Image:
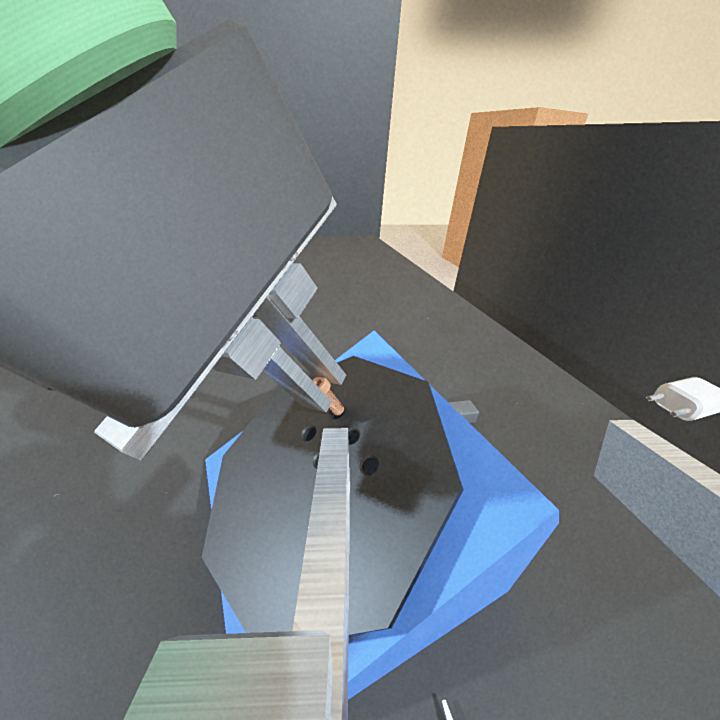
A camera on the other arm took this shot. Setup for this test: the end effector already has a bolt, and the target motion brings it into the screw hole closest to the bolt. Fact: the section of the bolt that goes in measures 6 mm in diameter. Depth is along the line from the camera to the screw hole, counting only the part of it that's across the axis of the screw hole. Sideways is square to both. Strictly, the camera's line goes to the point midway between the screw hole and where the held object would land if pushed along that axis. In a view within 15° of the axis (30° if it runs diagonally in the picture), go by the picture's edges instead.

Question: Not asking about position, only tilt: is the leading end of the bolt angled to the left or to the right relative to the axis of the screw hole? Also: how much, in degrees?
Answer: left, 4°
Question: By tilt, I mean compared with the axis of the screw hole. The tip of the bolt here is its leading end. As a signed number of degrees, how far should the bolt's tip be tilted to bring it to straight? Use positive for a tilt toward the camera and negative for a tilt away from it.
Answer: -4°
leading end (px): (338, 410)
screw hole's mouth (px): (336, 411)
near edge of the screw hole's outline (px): (340, 415)
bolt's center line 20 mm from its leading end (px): (318, 385)
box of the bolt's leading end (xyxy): [333, 405, 344, 415]
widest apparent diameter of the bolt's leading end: 12 px
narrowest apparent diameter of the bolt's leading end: 8 px
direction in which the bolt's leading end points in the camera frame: [0.42, 0.67, 0.61]
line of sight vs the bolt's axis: 47°
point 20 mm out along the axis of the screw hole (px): (316, 390)
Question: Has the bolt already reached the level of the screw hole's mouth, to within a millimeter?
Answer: yes
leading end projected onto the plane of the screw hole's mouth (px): (339, 411)
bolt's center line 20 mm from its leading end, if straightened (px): (318, 389)
